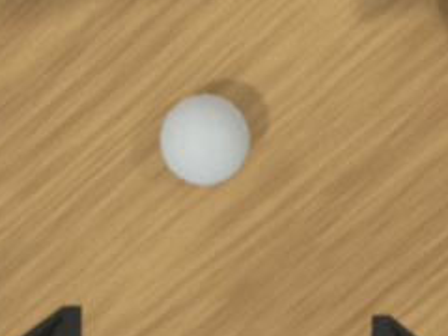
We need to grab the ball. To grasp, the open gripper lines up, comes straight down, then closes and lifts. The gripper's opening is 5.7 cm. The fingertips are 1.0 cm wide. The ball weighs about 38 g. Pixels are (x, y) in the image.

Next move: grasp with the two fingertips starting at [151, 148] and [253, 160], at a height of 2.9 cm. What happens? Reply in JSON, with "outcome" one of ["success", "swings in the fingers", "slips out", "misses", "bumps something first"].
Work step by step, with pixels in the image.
Way in: clear.
The fingers overlap it by 2.0 cm from their tips.
Width at the pads: 4.7 cm
Once gripped, the pads press on it about 10° from head-on.
Weight: about 38 g
Center of mass: [204, 139], 0.7 cm horizontally from the middle of where it's gripped
The pads can hold that.
Answer: {"outcome": "success"}
